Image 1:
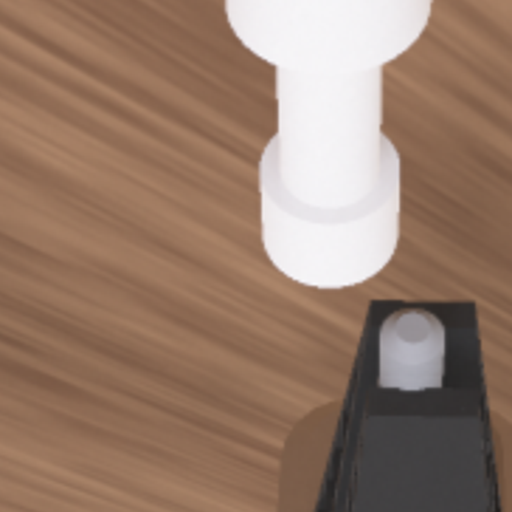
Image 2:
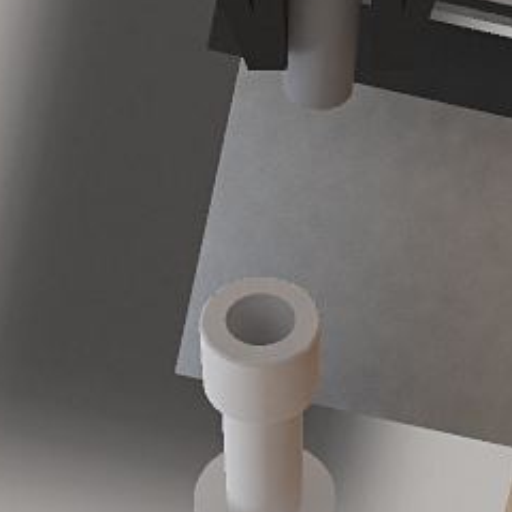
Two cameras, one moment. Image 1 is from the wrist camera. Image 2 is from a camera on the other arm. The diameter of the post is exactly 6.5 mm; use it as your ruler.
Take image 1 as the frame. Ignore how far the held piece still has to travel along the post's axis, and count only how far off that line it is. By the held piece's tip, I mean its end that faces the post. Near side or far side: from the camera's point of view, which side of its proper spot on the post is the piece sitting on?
Near side
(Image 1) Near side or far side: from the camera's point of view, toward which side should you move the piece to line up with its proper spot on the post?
Far side
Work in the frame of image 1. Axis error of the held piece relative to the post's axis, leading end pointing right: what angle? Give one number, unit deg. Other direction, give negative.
0
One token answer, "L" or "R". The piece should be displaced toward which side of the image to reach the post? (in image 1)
R
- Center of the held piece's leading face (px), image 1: (330,233)
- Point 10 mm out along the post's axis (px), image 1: (415,272)
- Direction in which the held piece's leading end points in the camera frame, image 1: [0.00, 0.70, 0.71]
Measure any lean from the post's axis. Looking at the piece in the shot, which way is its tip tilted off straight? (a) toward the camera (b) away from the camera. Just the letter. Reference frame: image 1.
a
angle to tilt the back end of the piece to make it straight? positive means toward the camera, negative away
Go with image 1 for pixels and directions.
+3°
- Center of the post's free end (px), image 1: (412,328)
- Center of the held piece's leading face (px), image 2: (260,319)
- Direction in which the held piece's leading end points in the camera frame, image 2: [0.04, -0.71, -0.71]
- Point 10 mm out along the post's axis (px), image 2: (309,178)
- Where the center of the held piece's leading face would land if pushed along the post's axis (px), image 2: (269,153)
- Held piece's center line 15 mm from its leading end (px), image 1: (329,124)
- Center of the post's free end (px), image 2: (316,99)
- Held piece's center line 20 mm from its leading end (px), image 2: (263,441)
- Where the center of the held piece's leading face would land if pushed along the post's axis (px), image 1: (331,361)
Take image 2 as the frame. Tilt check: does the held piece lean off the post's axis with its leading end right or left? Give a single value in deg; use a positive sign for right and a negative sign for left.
-3
